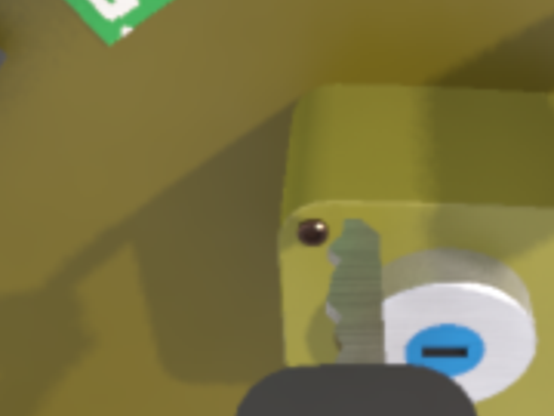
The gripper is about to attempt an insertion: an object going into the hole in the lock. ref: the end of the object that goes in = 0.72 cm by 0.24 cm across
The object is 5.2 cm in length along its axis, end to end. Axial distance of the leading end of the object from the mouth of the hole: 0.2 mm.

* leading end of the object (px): (352, 225)
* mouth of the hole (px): (444, 351)
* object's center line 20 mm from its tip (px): (354, 338)
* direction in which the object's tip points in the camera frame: [-0.02, -0.80, 0.60]
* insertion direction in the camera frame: [0.00, -0.76, 0.65]
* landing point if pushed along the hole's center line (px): (352, 224)

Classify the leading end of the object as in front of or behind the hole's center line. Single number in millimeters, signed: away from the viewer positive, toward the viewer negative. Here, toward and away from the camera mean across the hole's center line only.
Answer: -27.6

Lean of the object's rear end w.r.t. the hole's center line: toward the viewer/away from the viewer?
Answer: away

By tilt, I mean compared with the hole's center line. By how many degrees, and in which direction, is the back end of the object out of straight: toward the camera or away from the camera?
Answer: 3.6°, away from the camera

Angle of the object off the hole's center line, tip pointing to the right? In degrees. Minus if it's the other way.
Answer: -0.9

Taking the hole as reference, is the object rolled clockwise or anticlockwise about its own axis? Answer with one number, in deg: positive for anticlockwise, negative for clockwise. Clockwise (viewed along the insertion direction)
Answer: 1.4

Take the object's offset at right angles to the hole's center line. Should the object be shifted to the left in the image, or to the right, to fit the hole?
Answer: It should be shifted to the right.

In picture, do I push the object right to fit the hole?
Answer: Yes
